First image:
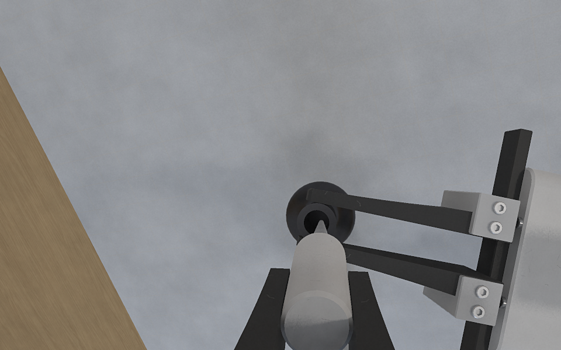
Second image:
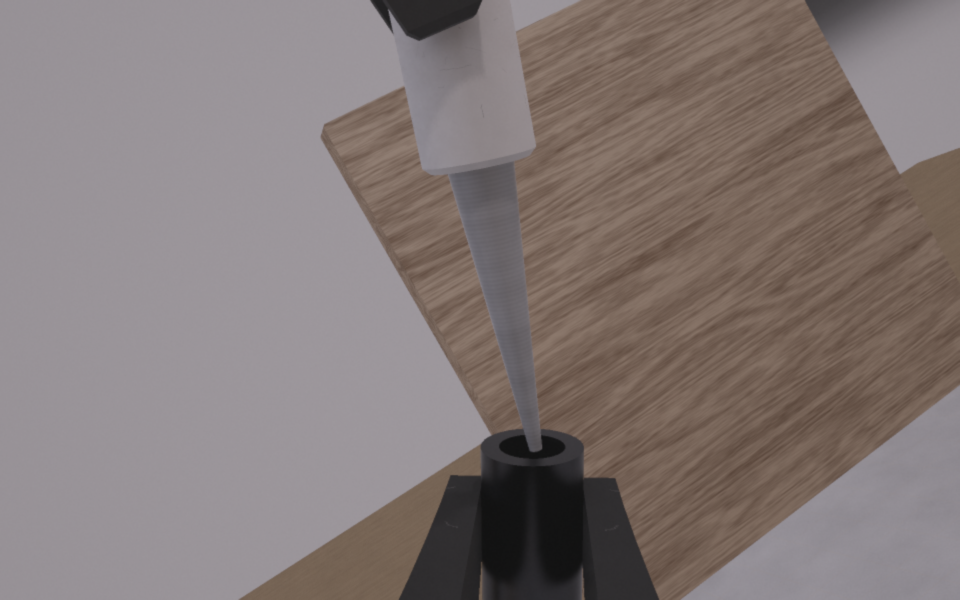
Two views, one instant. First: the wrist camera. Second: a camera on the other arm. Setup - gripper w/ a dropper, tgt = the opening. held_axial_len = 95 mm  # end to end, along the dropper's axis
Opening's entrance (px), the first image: (316, 222)
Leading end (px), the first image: (321, 222)
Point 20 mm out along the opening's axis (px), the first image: (314, 226)
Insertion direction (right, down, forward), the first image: [0.10, 0.03, 0.99]
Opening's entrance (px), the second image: (532, 446)
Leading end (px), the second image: (535, 448)
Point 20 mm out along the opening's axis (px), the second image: (532, 321)
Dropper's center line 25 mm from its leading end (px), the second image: (505, 294)
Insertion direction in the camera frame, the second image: [0.01, 0.98, 0.20]
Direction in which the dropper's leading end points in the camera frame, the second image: [0.19, 0.95, 0.24]
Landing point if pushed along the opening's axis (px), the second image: (535, 450)
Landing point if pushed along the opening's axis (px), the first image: (321, 222)

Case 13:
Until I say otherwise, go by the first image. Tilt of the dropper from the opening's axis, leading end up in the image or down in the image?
Up

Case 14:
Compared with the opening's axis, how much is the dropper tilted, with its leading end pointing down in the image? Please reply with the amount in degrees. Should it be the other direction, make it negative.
-10.7

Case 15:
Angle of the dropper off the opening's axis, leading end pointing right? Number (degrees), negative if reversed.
-0.8

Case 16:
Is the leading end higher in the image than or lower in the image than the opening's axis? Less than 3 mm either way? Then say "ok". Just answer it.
ok
